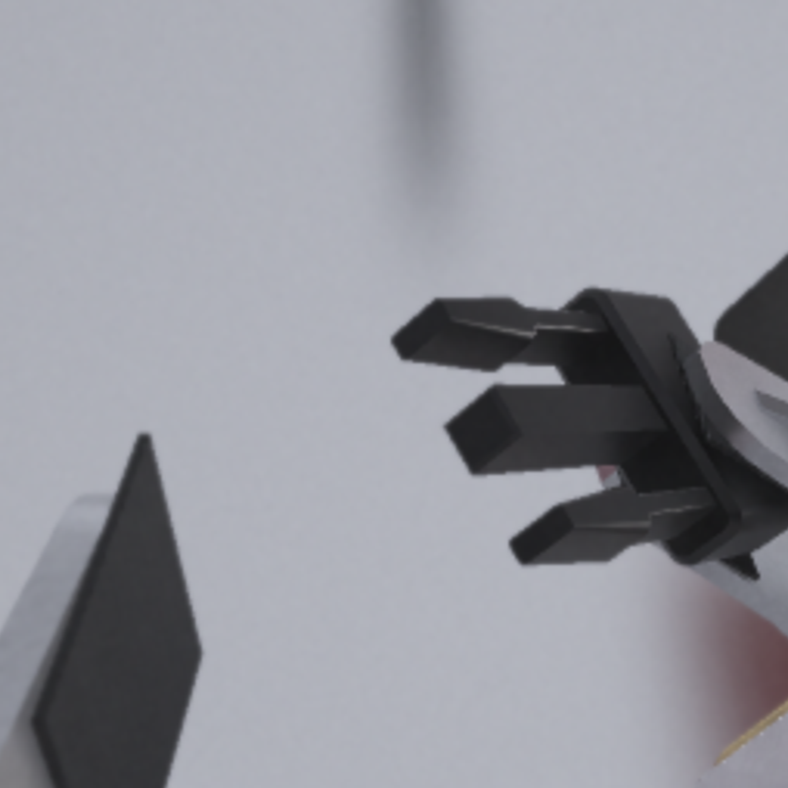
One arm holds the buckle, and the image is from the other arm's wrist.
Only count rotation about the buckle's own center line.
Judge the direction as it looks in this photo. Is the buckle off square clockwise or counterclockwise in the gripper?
clockwise

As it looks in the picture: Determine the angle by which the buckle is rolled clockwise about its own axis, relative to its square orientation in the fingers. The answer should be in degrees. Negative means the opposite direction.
4.5

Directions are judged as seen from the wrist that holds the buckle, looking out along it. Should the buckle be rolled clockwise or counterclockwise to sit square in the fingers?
clockwise
